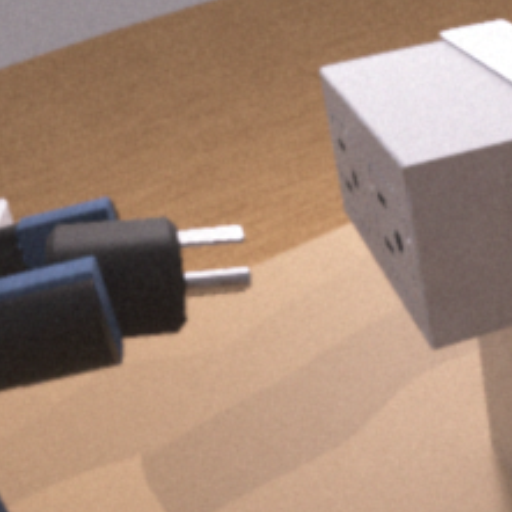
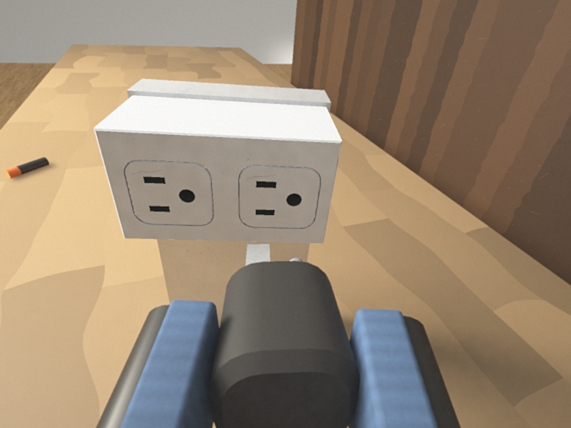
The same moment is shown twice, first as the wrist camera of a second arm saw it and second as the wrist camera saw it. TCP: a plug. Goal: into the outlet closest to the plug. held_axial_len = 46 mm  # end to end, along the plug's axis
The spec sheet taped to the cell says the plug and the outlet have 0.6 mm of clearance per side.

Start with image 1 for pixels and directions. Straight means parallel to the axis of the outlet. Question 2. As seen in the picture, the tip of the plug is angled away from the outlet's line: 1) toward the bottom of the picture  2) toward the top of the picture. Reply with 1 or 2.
1

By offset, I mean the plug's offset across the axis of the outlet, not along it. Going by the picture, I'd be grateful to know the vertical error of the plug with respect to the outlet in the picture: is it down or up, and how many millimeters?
Up, 1 mm

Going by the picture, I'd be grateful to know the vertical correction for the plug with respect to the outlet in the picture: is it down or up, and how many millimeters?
Down, 1 mm

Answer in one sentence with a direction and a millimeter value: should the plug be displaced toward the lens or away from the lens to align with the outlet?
It should be displaced 2 mm toward the lens.

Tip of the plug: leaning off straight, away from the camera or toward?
Away

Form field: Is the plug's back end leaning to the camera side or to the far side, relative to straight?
The back end leans 6° to the camera side.
